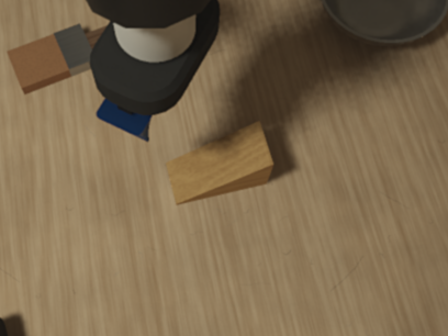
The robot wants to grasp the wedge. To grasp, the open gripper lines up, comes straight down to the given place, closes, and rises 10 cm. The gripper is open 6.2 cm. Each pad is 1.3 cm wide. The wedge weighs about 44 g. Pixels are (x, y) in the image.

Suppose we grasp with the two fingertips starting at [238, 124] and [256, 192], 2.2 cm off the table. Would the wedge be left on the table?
No.
